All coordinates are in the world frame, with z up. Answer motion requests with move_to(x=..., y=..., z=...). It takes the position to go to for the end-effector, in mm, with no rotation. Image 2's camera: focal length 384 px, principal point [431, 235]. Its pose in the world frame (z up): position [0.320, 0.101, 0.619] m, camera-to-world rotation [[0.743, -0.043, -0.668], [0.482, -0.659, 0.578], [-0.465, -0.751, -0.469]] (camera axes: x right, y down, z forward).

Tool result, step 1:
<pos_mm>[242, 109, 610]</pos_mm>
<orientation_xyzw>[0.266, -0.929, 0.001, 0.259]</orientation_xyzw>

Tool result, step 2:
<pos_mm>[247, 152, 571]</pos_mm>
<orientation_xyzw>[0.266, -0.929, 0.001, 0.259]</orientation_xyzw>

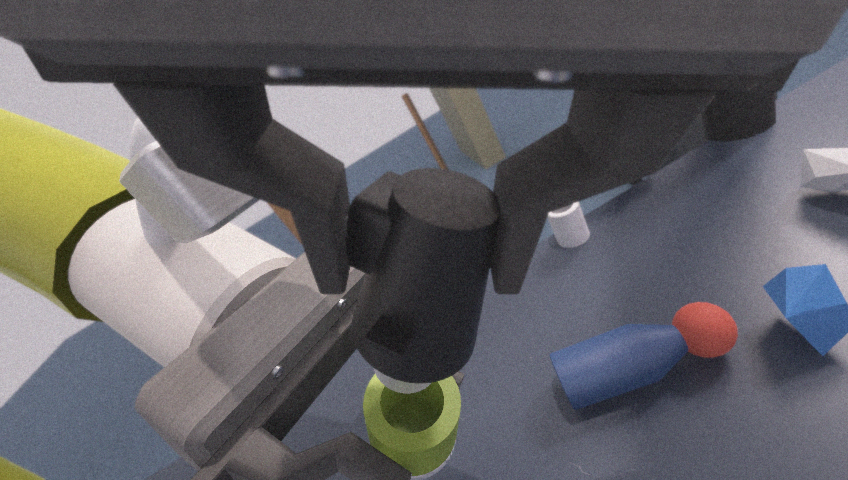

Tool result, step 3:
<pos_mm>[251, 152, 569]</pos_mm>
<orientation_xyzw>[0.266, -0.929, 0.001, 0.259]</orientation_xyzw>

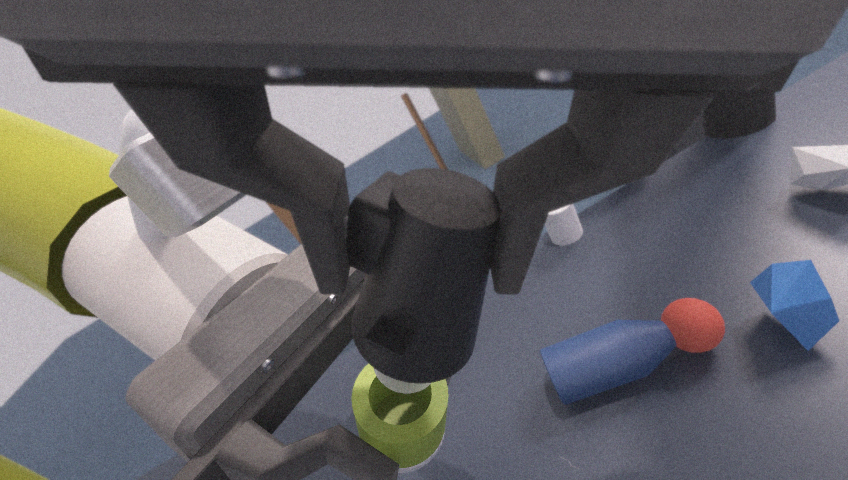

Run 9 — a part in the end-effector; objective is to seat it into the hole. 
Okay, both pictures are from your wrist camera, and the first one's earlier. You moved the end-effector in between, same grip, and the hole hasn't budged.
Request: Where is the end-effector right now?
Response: [251, 152, 569]

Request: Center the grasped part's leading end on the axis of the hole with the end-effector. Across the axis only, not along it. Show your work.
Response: Now at [251, 152, 569]
Move by [0, -3, 1]
x: 251 + 0 = 251
y: 152 - 3 = 149
z: 569 + 1 = 570
So: move_to(x=251, y=149, z=570)

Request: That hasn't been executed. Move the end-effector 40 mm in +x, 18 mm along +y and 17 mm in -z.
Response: move_to(x=291, y=170, z=552)
